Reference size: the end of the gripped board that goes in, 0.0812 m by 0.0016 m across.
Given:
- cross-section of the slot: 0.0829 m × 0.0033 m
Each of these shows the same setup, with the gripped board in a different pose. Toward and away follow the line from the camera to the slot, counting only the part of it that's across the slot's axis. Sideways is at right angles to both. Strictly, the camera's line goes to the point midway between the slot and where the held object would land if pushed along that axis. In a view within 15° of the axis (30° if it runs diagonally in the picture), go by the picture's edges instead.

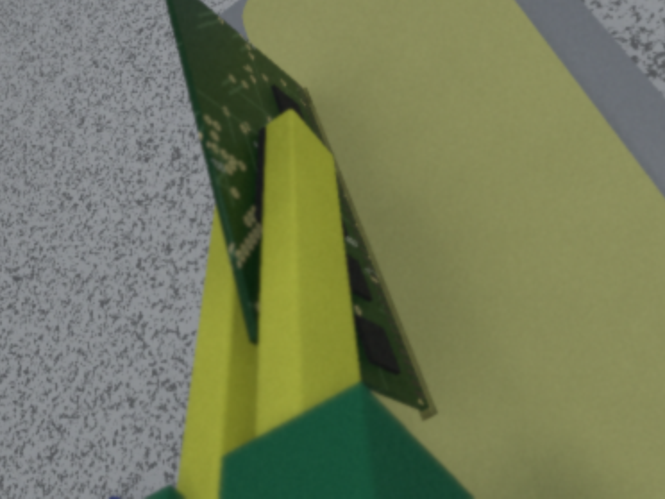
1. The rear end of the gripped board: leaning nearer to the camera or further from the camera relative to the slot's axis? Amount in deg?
0°
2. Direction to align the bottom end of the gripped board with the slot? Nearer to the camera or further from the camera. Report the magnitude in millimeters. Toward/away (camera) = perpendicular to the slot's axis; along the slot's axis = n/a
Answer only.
0.0 mm

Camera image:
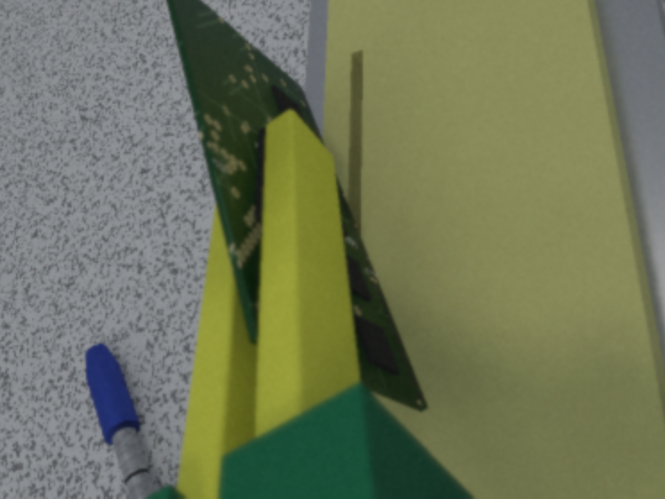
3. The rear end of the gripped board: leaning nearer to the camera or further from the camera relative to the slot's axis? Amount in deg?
0°
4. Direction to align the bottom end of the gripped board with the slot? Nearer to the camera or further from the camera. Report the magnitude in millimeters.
Further, 2.2 mm

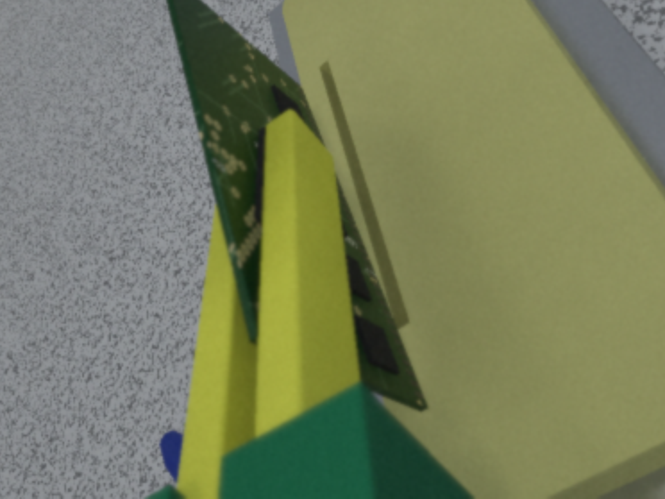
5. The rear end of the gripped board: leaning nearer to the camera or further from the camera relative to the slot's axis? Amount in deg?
Nearer, 12°
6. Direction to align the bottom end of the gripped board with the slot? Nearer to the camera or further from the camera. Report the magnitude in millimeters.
Further, 16.2 mm

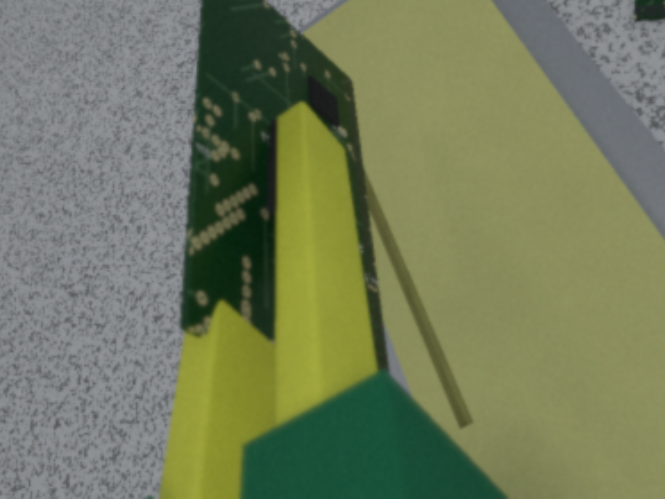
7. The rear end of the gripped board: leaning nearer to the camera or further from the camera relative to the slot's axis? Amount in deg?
Further, 7°
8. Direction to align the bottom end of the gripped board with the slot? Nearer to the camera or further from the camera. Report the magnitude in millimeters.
Further, 10.3 mm
